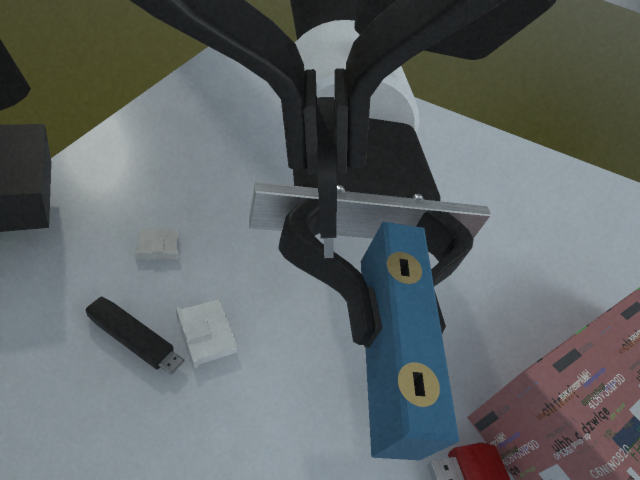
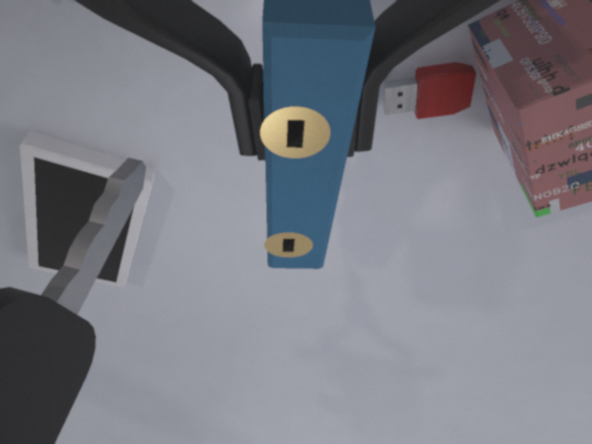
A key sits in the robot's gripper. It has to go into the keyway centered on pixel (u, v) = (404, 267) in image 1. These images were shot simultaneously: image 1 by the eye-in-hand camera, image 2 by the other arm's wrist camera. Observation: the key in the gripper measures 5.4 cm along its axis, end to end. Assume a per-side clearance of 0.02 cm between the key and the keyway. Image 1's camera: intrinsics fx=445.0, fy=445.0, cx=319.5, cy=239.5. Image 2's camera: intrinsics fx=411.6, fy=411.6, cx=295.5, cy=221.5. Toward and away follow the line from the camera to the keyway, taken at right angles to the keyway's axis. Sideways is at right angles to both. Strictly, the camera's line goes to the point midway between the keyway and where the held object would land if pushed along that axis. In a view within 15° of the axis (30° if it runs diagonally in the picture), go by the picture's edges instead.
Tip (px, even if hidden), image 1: [328, 253]
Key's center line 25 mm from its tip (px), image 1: [327, 207]
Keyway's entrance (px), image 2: [295, 134]
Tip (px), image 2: [137, 162]
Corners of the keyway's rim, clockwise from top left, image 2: [287, 119], [305, 119], [302, 147], [286, 147]
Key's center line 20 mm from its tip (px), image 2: [80, 266]
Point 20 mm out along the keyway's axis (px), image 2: [295, 228]
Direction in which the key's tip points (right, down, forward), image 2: [0.25, -0.85, 0.46]
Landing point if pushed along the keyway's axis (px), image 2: [143, 140]
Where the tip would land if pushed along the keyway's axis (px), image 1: [324, 263]
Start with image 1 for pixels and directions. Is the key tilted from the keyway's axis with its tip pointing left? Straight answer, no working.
No
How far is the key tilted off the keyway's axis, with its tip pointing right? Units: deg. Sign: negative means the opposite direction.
+10
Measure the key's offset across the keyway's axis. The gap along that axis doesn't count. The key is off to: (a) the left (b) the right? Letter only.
a
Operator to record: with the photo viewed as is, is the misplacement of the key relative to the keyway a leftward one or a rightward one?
Leftward
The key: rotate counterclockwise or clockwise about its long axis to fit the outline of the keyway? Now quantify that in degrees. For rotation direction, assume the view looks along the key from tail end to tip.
2° clockwise
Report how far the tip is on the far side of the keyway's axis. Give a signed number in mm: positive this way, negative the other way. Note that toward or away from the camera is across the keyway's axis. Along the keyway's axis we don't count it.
-14.8
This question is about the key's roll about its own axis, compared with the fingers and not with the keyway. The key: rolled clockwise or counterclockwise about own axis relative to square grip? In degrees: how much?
0°
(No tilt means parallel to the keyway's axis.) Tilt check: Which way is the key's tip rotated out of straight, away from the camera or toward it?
The tip is rotated 12° away from the camera.
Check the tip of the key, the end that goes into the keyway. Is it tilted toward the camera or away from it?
Away from it
